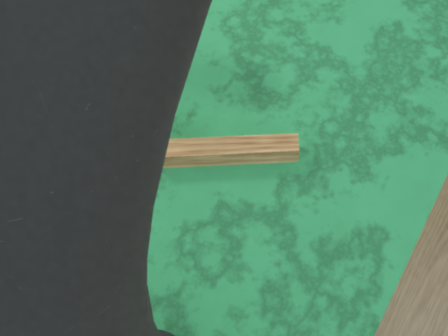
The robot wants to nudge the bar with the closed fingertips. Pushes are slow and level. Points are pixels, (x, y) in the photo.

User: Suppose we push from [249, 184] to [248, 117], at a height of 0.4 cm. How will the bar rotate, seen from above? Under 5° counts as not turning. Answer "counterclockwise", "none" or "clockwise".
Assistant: counterclockwise
